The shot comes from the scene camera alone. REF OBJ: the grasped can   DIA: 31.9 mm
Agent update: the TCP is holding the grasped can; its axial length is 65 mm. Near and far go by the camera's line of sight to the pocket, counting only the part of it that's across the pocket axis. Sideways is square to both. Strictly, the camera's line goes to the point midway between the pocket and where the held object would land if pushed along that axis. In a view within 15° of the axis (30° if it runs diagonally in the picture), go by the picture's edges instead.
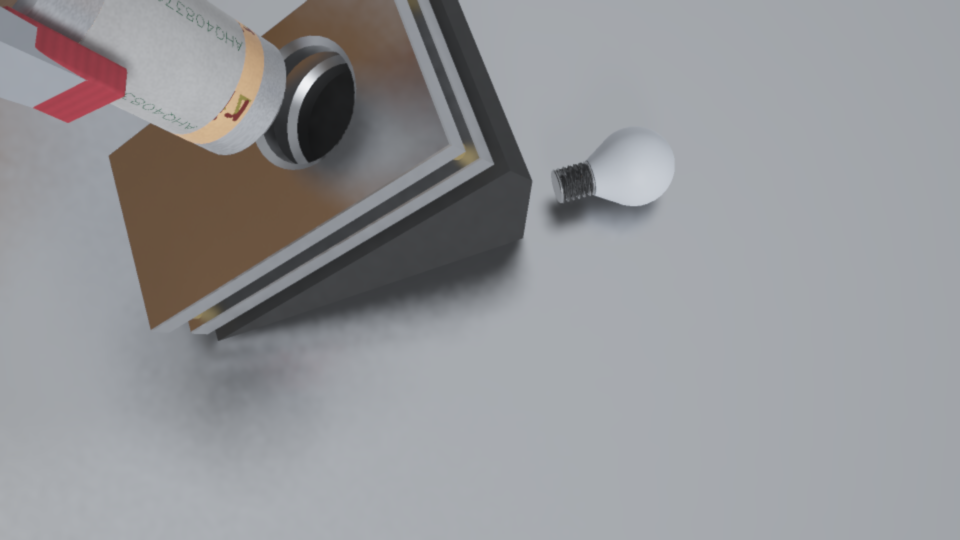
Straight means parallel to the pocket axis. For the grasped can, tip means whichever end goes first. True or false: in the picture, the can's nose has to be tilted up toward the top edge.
True
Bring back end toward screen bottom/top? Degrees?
Toward screen bottom, 7.2°
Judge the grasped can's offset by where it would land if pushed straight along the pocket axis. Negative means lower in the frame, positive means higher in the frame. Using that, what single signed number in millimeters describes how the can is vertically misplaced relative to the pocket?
-5 mm
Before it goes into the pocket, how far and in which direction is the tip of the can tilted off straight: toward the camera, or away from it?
5.7° toward the camera
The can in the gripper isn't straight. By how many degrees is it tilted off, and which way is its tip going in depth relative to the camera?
5.7°, tip toward the camera
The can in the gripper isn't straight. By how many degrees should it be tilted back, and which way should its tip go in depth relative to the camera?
5.7°, tip away from the camera
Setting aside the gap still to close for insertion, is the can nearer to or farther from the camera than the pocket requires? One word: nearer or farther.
farther
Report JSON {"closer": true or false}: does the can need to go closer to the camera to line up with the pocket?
{"closer": true}
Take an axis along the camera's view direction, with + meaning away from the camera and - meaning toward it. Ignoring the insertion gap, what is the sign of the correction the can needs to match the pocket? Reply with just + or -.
-
